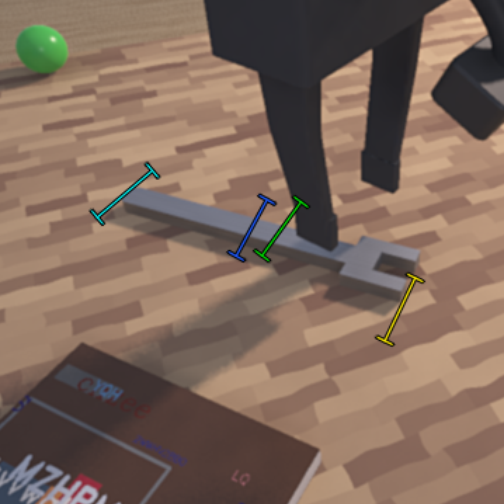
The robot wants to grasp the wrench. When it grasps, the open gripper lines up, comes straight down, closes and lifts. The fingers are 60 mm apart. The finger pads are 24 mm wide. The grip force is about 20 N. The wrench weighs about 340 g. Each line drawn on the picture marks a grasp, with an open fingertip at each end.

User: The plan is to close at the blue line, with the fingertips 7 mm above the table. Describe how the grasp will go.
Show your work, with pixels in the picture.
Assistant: Open fingertips: (236, 256) and (266, 199)
Way in: clear.
The fingers overlap it by 4 mm from their tips.
Width at the pads: 21 mm
Once gripped, the pads press on it head-on.
Weight: about 340 g
Center of mass: (274, 238), 17 mm horizontally from the middle of where it's gripped
The pads can hold that.
Answer: It's held firmly, and lifts cleanly.
